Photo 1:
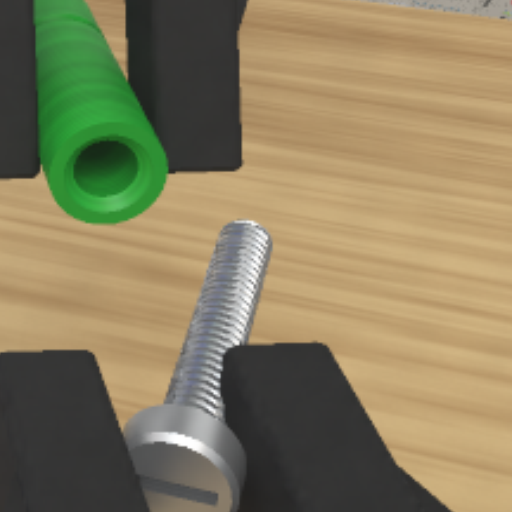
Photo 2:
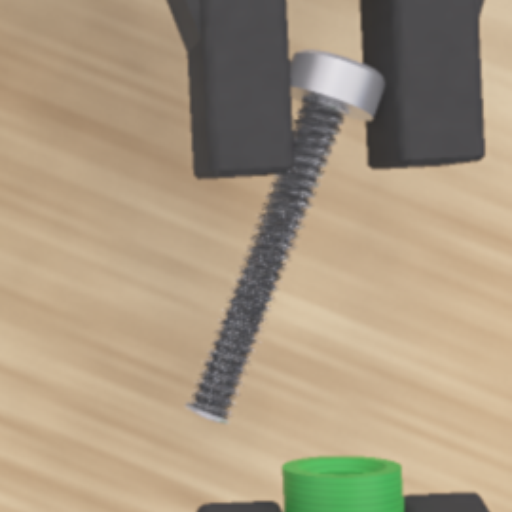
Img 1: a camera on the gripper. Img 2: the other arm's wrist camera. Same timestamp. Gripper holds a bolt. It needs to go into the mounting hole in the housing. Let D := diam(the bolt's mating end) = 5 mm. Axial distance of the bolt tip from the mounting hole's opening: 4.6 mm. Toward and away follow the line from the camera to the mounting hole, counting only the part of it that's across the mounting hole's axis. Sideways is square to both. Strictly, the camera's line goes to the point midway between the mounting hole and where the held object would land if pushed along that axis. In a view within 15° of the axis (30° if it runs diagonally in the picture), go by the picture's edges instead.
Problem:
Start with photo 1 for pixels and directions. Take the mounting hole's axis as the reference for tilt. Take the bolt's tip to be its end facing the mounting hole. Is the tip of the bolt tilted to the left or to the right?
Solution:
The tip is tilted to the right.
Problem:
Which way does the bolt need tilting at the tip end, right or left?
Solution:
Left
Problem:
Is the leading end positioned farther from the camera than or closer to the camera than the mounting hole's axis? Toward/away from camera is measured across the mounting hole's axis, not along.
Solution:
farther
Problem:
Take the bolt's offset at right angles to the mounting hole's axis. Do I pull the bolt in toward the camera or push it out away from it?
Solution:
Pull it in toward the camera, 10 mm.
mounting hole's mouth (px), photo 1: (108, 174)
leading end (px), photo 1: (245, 241)
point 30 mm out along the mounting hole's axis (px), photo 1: (189, 357)
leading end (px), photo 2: (206, 416)
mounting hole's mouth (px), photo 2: (341, 466)
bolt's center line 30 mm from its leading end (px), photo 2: (313, 137)
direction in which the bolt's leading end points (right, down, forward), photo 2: [-0.35, 0.94, 0.03]
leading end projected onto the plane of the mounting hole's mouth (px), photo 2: (208, 462)
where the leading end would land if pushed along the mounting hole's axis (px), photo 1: (231, 216)
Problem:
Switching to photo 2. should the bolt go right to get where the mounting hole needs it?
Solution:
yes
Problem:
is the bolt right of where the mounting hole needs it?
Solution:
no
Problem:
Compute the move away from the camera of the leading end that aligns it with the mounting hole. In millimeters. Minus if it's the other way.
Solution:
-3
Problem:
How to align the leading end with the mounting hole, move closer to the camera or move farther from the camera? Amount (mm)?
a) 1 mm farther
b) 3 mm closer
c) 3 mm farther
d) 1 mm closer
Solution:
b
